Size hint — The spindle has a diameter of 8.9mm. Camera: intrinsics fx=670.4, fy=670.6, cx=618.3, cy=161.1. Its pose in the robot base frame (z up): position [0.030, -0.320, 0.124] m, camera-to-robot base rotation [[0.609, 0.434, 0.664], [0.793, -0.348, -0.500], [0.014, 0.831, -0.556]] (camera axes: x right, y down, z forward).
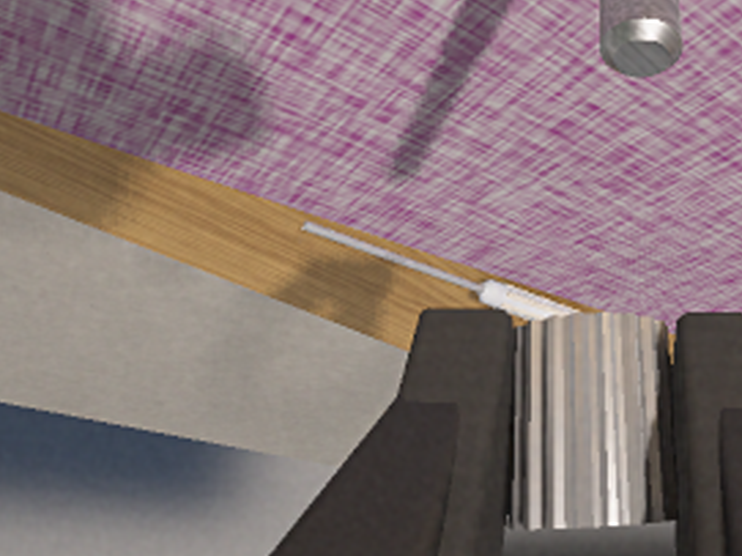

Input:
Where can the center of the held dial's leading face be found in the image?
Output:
(590, 331)
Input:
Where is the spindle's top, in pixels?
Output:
(641, 59)
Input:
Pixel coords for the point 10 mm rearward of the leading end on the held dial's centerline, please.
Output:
(593, 442)
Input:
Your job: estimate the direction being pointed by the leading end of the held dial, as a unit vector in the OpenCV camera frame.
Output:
[-0.05, -0.89, 0.45]
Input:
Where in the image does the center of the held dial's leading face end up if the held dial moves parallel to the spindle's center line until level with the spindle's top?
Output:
(592, 118)
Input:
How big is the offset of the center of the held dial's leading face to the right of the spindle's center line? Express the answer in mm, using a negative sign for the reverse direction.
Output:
-5.6
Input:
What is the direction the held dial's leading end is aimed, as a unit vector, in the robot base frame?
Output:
[-0.12, 0.05, -0.99]
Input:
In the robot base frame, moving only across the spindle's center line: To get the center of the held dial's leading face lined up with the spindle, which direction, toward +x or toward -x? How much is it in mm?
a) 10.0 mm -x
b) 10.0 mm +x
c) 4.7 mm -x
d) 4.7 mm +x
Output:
c
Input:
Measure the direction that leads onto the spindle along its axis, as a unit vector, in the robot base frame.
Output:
[0.00, 0.00, -1.00]
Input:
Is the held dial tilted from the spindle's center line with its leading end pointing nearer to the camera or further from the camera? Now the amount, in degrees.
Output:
7.1° nearer
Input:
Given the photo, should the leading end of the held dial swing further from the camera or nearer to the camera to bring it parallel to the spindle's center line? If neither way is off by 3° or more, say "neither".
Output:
Further
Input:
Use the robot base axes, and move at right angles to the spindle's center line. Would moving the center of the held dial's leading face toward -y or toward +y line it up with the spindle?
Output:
+y
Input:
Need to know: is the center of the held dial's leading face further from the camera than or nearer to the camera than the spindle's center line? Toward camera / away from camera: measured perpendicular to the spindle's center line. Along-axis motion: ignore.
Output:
Further
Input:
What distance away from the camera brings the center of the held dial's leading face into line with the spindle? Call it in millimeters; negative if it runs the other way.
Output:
-10.2
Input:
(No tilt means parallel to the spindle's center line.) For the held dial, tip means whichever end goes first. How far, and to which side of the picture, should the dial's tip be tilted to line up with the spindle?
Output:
1.8° to the right
